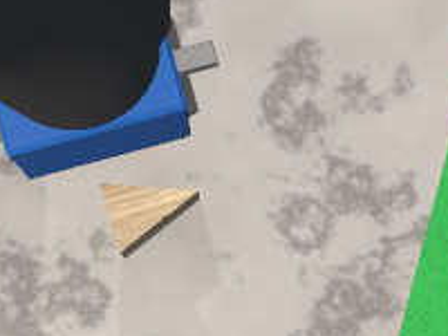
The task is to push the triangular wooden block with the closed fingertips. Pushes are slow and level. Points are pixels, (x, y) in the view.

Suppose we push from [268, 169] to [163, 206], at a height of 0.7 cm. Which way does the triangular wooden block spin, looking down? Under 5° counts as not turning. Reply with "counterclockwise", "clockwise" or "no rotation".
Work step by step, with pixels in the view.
In the view, it goes mostly left.
The center of mass is at [141, 212].
The push's line passes through the center of mass.
Pushing left, through the center of mass, slides it with almost no turn.
Answer: no rotation
